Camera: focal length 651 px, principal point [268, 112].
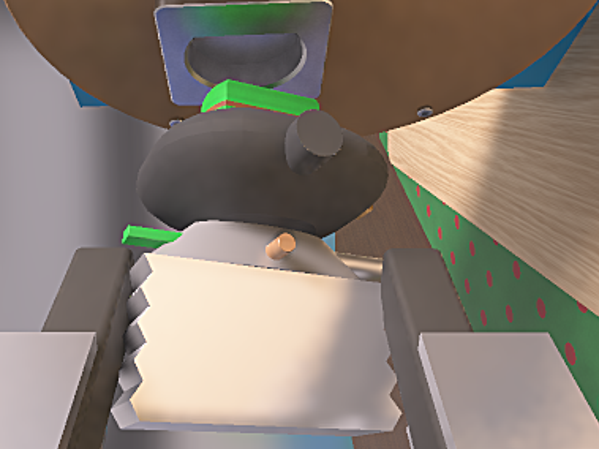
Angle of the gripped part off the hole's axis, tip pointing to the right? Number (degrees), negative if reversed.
3

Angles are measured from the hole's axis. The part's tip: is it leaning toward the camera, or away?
toward

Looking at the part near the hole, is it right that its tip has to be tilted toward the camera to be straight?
No

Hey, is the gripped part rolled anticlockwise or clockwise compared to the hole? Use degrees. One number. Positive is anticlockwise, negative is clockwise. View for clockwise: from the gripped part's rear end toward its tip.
-22

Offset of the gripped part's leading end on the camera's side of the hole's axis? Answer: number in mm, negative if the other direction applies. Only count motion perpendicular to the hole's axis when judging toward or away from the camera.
-2

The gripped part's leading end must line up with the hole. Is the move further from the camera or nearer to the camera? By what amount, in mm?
2 mm nearer

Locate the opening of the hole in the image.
[245, 58]

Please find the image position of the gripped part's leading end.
[260, 105]

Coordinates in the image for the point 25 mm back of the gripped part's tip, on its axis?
[260, 192]

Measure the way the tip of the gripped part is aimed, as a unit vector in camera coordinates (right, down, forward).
[0.00, -0.86, 0.51]

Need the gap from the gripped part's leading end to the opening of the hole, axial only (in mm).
14

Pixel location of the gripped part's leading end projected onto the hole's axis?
[247, 102]

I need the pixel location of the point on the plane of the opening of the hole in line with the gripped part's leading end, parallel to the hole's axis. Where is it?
[257, 61]
